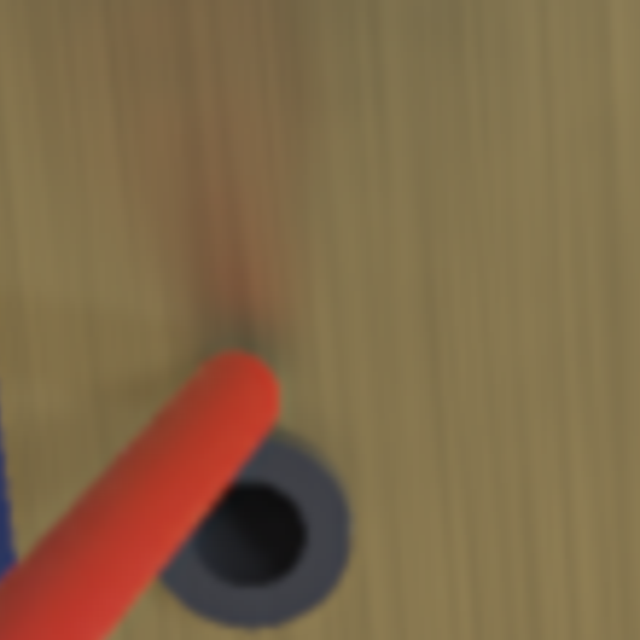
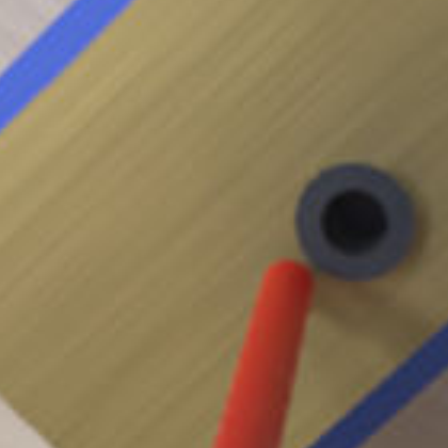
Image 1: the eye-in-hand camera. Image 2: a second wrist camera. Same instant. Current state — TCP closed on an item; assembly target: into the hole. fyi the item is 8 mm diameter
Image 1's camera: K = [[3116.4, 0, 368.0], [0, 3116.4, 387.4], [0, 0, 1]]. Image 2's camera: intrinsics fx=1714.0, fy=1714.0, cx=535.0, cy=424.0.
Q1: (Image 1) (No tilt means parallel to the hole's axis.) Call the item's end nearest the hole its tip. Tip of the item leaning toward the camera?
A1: No
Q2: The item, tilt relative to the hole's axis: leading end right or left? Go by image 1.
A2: Right
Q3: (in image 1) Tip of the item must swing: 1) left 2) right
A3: 1
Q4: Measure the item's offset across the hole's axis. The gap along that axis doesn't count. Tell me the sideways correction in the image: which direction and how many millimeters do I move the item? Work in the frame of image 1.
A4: Right, 3.1 mm
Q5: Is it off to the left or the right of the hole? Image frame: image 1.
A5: left
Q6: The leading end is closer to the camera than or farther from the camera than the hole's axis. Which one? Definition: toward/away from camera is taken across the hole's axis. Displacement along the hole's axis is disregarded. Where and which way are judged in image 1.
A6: Closer
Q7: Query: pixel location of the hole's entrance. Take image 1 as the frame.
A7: x=249, y=534
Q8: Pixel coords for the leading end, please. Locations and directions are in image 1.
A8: x=235, y=397
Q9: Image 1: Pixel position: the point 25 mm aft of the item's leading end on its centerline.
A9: x=169, y=474
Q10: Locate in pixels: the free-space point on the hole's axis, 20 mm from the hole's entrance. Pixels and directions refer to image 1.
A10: x=237, y=623
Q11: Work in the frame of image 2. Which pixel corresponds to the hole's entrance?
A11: x=354, y=222
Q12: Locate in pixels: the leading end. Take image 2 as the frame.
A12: x=288, y=284
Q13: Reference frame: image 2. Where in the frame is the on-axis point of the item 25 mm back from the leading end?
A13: x=272, y=347
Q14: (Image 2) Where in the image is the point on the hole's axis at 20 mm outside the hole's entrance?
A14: x=341, y=244
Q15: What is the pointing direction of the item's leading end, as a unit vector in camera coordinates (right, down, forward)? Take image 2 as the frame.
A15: [-0.04, -0.43, 0.90]
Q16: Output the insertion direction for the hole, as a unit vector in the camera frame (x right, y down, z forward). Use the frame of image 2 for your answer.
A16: [-0.01, -0.27, 0.96]
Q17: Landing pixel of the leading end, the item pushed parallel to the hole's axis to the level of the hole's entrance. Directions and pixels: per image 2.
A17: x=290, y=281
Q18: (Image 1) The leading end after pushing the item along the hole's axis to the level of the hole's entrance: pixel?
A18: x=236, y=388
